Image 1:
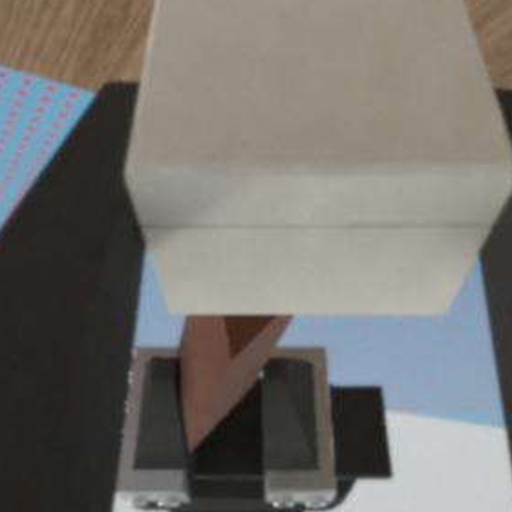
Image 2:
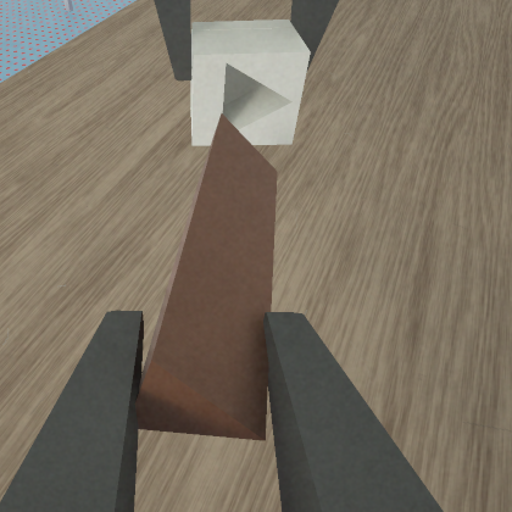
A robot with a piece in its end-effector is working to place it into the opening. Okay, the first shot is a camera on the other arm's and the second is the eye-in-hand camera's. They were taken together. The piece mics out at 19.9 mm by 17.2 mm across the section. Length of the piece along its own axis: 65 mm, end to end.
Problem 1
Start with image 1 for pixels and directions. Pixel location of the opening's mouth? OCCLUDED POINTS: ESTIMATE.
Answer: [300, 199]
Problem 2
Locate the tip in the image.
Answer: [253, 286]
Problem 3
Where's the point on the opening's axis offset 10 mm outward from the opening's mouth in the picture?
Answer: [298, 233]
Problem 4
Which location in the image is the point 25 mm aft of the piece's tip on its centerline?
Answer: [231, 337]
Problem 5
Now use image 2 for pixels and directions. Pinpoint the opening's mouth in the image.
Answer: [246, 102]
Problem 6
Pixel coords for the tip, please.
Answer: [231, 157]
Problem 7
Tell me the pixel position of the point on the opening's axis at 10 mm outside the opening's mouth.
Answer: [250, 118]
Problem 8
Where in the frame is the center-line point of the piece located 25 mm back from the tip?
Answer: [218, 221]
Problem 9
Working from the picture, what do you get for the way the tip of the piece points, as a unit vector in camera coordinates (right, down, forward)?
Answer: [0.23, -0.66, 0.72]
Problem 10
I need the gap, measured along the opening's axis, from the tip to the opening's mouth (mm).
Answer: 29.7 mm
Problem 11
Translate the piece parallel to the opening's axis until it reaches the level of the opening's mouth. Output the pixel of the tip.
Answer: [222, 104]
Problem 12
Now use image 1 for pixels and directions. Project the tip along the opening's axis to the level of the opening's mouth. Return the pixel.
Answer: [248, 198]
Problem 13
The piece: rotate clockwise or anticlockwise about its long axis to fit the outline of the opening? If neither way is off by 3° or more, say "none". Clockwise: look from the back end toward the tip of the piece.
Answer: Anticlockwise
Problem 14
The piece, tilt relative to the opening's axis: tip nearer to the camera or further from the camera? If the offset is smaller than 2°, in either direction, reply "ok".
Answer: ok
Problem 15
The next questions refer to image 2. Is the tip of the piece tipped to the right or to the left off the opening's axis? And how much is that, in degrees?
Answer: Right, 10.2°
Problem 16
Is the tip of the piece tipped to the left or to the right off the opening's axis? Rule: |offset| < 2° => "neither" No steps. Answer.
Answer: Right
